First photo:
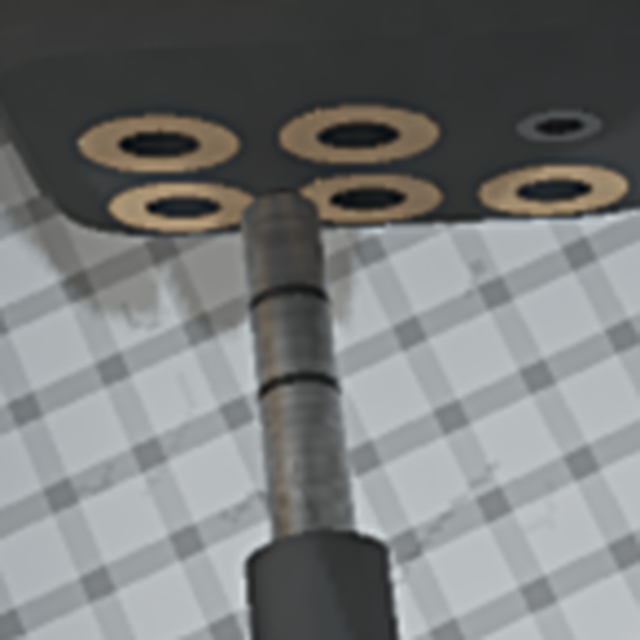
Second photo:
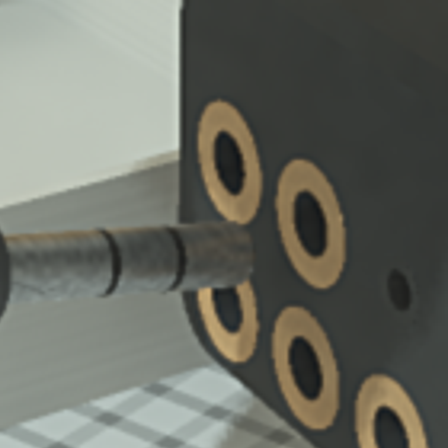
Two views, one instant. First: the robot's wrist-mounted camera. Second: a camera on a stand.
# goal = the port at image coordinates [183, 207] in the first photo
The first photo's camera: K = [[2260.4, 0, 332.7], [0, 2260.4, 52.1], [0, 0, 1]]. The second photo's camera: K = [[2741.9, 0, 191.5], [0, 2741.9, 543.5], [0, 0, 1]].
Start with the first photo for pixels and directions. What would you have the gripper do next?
Swing the held audio plug's tail end 4° left and 12° to the far side, pivoting on its tip. Shift the held audio plug 7.8 mm left and 11.3 mm to the far side. Then guide it straight in.
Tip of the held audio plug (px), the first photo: (278, 203)
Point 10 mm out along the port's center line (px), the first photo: (183, 321)
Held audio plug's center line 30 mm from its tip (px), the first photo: (316, 559)
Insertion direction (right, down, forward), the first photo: [-0.03, -0.93, 0.38]
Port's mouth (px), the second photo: (227, 303)
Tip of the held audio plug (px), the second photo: (241, 253)
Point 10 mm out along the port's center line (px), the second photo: (141, 324)
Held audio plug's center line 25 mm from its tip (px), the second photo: (26, 268)
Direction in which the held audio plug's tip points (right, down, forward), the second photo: [0.81, -0.12, 0.58]
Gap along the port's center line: 3.6 mm
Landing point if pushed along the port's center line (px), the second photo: (273, 245)
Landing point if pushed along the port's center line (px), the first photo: (277, 161)
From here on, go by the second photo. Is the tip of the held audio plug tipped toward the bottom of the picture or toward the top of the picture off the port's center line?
Down
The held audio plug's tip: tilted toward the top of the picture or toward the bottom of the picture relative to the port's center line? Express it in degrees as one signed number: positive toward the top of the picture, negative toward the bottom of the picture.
-8
